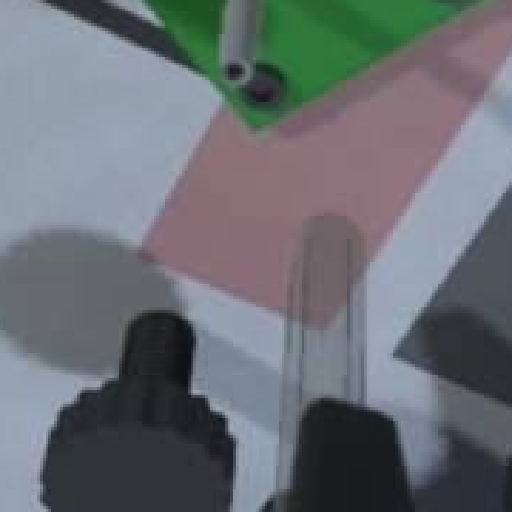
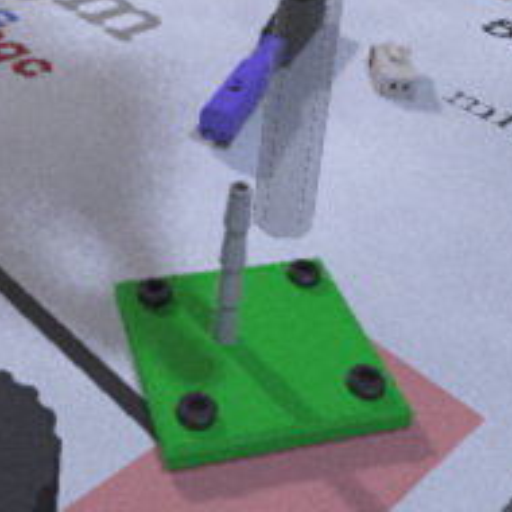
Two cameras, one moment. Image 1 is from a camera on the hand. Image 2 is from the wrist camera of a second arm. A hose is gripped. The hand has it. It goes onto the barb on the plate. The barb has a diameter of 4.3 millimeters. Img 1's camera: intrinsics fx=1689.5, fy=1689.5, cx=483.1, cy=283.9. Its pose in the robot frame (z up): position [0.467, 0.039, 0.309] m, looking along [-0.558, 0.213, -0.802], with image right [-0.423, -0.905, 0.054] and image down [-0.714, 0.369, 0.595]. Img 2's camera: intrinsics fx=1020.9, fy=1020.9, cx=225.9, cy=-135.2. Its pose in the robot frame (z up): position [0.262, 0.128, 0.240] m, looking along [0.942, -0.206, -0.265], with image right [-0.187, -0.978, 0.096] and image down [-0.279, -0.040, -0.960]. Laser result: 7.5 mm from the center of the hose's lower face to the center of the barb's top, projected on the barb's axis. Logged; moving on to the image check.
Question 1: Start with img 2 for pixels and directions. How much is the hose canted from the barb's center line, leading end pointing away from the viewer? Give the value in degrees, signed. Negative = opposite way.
0
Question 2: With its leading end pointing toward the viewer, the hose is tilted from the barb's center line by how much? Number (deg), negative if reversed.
0
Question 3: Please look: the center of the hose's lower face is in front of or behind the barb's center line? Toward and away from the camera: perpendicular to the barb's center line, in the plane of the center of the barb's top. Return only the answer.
in front
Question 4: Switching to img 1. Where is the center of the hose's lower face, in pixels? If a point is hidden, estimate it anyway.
[328, 244]
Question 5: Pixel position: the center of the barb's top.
[235, 72]
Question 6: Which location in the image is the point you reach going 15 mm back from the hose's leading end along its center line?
[325, 330]
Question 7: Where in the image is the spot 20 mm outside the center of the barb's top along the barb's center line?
[222, 175]
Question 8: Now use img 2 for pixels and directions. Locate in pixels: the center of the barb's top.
[240, 187]
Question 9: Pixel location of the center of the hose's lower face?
[282, 221]
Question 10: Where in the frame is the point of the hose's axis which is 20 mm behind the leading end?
[299, 85]
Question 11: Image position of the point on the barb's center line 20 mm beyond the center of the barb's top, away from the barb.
[254, 68]
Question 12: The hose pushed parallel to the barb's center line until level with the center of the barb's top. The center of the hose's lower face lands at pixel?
[275, 269]
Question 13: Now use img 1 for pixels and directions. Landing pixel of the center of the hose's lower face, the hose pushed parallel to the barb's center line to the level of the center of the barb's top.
[329, 205]
